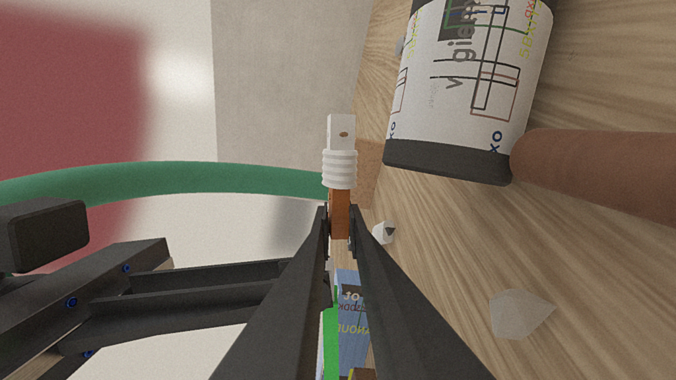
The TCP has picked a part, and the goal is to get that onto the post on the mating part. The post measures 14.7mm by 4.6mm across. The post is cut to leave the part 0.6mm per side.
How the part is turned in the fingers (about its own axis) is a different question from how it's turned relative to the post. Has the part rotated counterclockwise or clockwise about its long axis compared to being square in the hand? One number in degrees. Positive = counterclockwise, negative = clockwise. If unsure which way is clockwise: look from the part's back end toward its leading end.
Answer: +7
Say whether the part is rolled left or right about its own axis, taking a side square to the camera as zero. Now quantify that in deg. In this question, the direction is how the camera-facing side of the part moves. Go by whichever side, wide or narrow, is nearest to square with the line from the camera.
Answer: 8° right
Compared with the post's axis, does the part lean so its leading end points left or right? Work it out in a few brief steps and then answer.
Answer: Leading end at [337, 233]
50 mm back along its center line: [340, 142]
If it were straight, that would be at [336, 142]
The difference has a component of 3.8 px right
At about 1.91 px/mm, that's 3.8 / 1.91 = 2.0 mm
Its back end leans asin(2.0 / 50) = 2° that way, so its leading end points left
So: Left
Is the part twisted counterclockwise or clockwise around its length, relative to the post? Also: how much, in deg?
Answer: 7° counterclockwise
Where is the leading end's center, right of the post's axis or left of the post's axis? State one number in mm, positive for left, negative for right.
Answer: -4.7
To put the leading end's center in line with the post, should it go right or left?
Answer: Left
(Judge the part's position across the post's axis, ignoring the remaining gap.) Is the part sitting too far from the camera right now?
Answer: Yes
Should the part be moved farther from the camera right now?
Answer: No
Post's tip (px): [329, 263]
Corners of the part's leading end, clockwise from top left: [327, 227], [343, 226], [349, 239], [330, 240]
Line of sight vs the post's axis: 63°
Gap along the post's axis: 17.5 mm
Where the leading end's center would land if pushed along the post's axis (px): [337, 262]
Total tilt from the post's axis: 2°
